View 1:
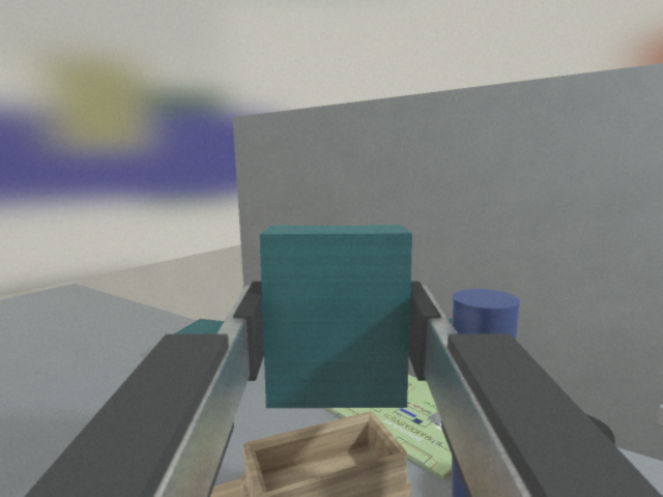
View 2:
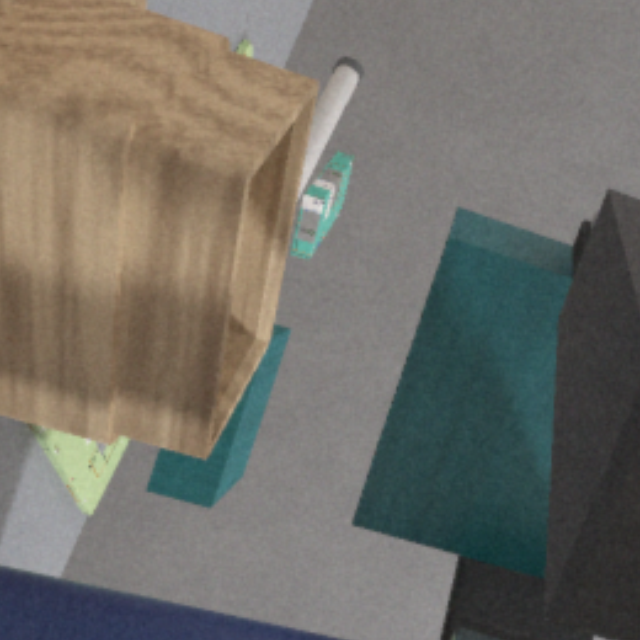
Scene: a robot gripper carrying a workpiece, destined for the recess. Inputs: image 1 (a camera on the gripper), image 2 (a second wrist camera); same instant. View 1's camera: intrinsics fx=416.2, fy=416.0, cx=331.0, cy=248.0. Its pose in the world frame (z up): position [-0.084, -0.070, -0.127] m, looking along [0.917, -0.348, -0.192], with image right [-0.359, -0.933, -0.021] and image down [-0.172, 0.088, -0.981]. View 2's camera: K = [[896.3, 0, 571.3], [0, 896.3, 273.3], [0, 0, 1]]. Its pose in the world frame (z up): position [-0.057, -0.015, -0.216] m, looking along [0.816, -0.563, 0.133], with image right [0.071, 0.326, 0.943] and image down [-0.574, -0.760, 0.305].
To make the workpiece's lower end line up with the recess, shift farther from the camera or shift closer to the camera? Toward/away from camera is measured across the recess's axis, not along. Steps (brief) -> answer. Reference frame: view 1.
View 1: leading end at (336, 391), recess at (323, 448)
View 2: leading end at (406, 360), recess at (260, 275)
Let g be the gap along the axis, d the offset away from view 1's camera, and s the offset to the right in view 1
s ≈ 6.0 mm
In view 1 it looks 21.0 mm out along the axis: 0.8 g + 0.6 d - 0.01 s = 21.0
In view 2 it looks 28.1 mm out along the axis: 0.98 g + 0.17 d + 0.06 s = 28.1
Solving: g = 28.9 mm, d = -3.4 mm
So: Farther

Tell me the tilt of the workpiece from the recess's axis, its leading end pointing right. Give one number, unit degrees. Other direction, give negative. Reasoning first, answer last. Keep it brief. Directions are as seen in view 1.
Leading end at (336, 391)
50 mm back along its center line: (335, 273)
If it were straight, that would be at (333, 274)
The difference has a component of 2.0 px right
At about 2.57 px/mm, that's 2.0 / 2.57 = 0.8 mm
Its rear end leans asin(0.8 / 50) = 1° that way, so its leading end points left
So: -1

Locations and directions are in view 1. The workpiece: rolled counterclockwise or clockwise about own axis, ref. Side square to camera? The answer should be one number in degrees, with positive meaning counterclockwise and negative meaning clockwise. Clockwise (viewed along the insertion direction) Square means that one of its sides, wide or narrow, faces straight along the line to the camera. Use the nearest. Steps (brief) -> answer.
Across its leading end, its midline runs from (270, 391) to (402, 391)
Square to the camera, that would run from (270, 391) to (402, 391)
So it's rolled about 0°
So: 0

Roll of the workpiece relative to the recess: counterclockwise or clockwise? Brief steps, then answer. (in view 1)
Across its leading end, its midline runs from (270, 391) to (402, 391)
Matched to the recess, that would run from (271, 404) to (394, 379)
So it's rolled about 21° clockwise
So: Clockwise
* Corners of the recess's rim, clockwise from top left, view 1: (254, 446), (368, 417), (394, 450), (267, 487)
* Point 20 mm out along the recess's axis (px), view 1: (322, 406)
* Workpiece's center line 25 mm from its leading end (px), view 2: (538, 401)
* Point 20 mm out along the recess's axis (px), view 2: (370, 309)
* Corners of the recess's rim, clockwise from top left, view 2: (308, 109), (265, 341), (216, 430), (254, 183)
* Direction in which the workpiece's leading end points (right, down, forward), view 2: [-0.94, -0.32, -0.15]
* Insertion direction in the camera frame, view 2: [-0.94, -0.31, -0.13]
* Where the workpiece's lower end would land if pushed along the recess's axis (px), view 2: (246, 311)
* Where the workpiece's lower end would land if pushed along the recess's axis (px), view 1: (337, 453)
